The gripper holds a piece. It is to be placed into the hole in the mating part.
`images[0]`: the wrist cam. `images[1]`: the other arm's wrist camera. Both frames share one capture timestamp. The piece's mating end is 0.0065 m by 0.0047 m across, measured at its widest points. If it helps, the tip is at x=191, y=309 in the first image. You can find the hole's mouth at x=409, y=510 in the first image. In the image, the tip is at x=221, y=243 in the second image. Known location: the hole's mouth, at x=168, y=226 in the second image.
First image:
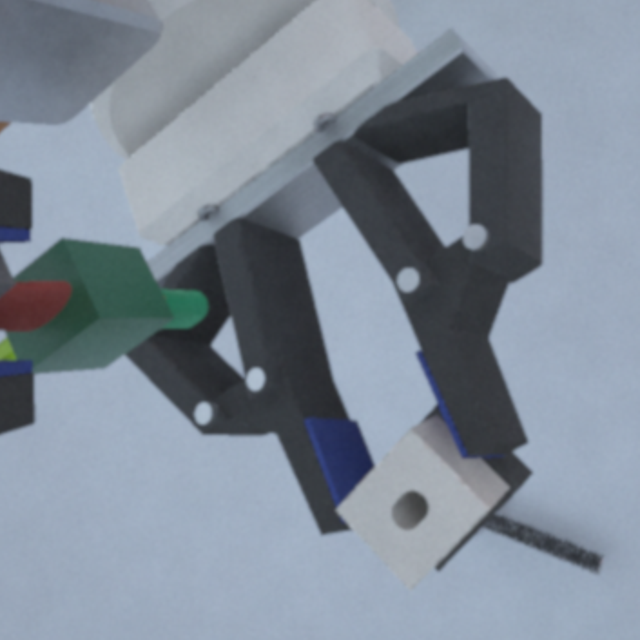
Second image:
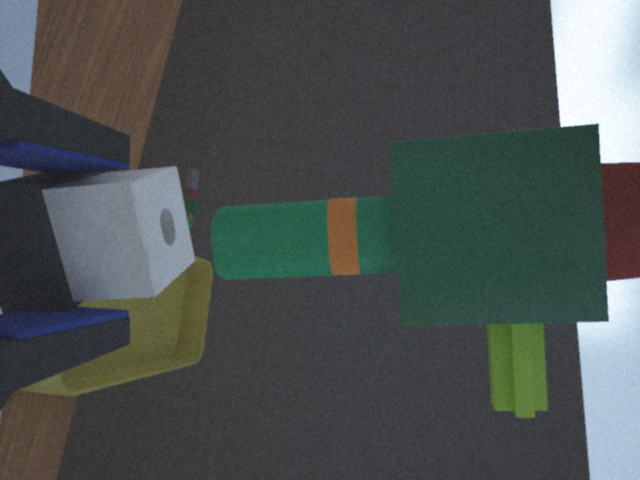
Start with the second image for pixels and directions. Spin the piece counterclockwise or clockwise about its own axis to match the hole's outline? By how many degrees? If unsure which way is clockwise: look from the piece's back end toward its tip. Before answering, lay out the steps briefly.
Across its tip, its midline runs from x=219, y=207 to x=224, y=279
Matched to the hole, that would run from x=216, y=208 to x=227, y=276
So it's rolled about 16° clockwise
Answer: Counterclockwise, 16 degrees
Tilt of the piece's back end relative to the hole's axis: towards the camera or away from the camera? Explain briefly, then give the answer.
If it were straight, the piece would be seen about 70° from end-on
It's seen about 68° from end-on
Its back end leans 70 - 68 = 2° towards the camera, so its tip points away from the camera
Answer: Towards
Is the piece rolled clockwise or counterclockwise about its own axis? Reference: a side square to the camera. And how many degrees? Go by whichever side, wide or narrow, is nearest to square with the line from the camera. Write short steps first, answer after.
Across its tip, its midline runs from x=219, y=207 to x=224, y=279
Square to the camera, that would run from x=219, y=207 to x=224, y=279
So it's rolled about 0°
Answer: 0 degrees
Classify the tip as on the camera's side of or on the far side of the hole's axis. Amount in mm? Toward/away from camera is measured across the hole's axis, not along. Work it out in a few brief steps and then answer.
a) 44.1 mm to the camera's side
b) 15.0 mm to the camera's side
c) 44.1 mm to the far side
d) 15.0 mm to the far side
The second image: tip at x=221, y=243, hole at x=168, y=226
The first image: tip at x=191, y=309, hole at x=409, y=510
Let g be the gap along the axis, d the offset away from the second image's camera, and s the offset downward in the second image
s ≈ 2.6 mm
In the second image it looks 4.5 mm out along the axis: 0.9 g + 0.44 d - 0.01 s = 4.5
In the first image it looks -43.9 mm across the axis (down is positive): 0.99 d - 0.11 s = -43.9
Solving: g = 26.6 mm, d = -44.1 mm
Answer: a
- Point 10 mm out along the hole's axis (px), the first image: x=390, y=526
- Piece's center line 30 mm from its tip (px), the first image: x=38, y=306
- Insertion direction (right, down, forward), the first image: [0.32, 0.00, 0.95]
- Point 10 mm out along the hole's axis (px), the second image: x=217, y=222
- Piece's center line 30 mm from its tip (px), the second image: x=582, y=223
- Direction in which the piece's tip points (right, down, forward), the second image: [-0.98, 0.05, 0.17]
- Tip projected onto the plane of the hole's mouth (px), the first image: x=273, y=307
